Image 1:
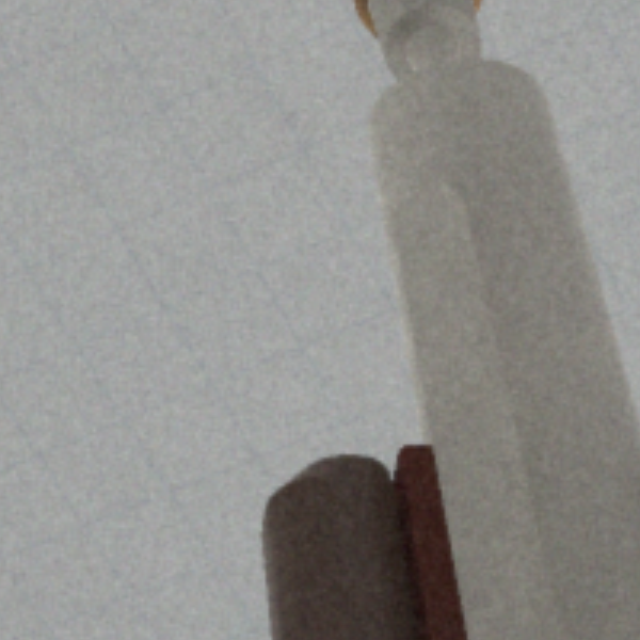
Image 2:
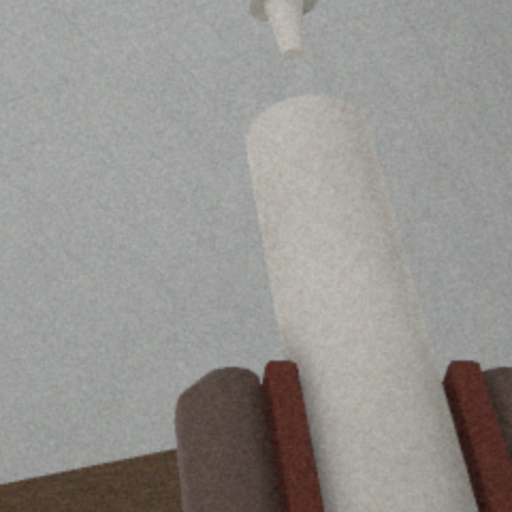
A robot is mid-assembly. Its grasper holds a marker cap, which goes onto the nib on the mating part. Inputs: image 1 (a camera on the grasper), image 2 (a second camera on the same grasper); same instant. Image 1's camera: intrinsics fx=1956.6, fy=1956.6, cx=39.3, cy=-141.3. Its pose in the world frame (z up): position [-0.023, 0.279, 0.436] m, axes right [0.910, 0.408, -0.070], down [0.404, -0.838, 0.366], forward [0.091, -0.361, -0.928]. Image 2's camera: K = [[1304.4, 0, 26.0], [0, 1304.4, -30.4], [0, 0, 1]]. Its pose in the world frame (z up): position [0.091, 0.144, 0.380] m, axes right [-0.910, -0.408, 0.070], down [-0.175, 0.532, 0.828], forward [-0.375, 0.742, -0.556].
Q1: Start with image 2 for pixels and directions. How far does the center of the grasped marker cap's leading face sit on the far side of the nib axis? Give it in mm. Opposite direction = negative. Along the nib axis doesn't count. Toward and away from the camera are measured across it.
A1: 1.9
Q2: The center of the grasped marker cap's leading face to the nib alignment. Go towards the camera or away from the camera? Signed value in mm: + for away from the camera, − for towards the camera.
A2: -1.9
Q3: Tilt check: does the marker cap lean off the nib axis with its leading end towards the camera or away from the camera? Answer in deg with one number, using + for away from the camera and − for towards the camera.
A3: 18
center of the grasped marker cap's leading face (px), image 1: [458, 119]
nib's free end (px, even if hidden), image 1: [442, 87]
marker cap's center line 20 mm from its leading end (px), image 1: [519, 387]
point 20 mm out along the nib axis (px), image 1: [484, 253]
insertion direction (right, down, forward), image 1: [0.07, -0.37, 0.93]
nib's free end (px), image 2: [294, 53]
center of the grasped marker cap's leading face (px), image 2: [306, 136]
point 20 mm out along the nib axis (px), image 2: [336, 252]
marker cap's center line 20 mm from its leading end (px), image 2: [347, 314]
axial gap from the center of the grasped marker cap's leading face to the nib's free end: 7.8 mm
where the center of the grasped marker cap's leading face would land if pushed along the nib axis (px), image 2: [291, 63]
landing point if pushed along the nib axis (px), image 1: [443, 62]
